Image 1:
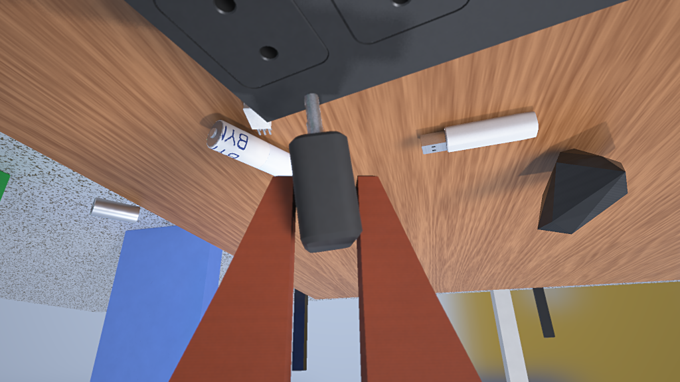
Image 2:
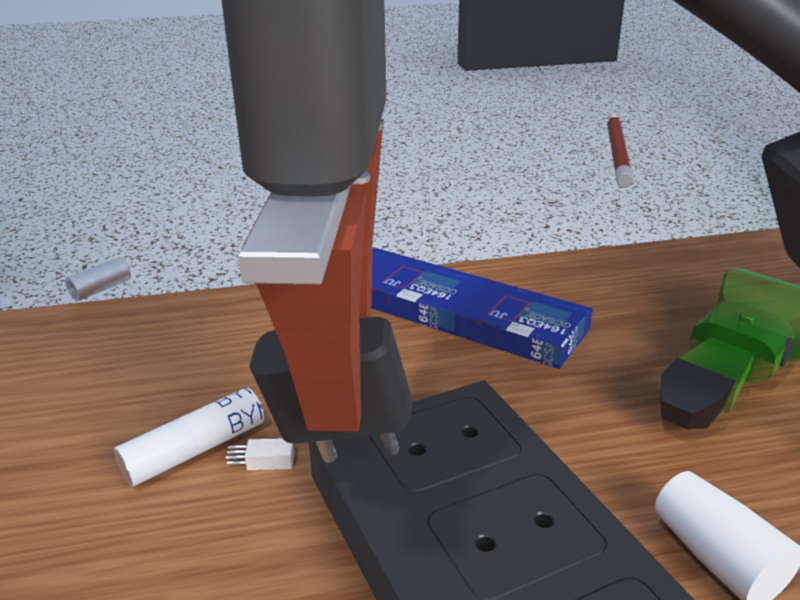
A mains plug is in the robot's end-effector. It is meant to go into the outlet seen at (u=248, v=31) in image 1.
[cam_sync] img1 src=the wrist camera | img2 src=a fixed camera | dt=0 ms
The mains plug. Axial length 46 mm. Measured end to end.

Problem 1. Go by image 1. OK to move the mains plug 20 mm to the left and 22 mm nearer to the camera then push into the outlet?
No. Swing the mains plug's rear end 10° to the left and 10° nearer to the camera, pivoting on its tip. Roll it 29° anticlockwise, as seen from its rear end. Then make that move, and guide it straight in.

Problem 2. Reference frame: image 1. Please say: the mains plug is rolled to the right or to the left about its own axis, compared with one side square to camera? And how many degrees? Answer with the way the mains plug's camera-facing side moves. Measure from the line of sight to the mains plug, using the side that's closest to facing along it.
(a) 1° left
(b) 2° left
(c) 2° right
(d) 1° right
c

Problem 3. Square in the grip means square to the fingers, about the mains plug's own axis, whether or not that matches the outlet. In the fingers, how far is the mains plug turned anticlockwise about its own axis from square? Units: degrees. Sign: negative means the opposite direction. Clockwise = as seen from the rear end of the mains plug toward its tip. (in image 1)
-1

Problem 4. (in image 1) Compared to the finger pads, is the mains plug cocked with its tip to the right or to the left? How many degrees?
8° left
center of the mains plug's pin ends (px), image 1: (311, 109)
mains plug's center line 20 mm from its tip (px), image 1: (319, 165)
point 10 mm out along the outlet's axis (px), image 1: (245, 57)
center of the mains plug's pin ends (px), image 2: (361, 454)
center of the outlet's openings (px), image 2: (443, 440)
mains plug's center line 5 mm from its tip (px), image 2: (357, 443)
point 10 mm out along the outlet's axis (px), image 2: (444, 415)
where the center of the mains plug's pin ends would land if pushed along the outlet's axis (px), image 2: (362, 475)
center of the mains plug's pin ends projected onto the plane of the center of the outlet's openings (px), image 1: (311, 89)
